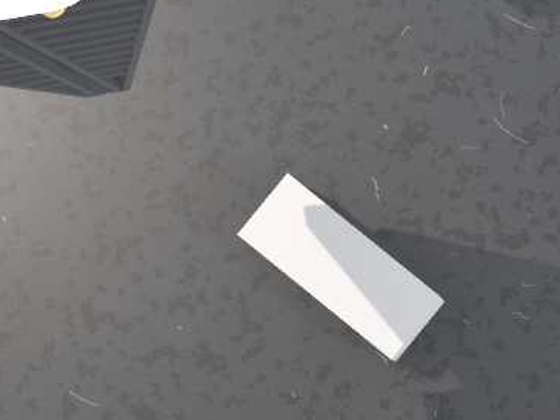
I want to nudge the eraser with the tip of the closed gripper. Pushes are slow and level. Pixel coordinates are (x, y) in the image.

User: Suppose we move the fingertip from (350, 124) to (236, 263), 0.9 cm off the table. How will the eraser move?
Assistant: It slides, and turns counterclockwise by about 45° (seen from above).
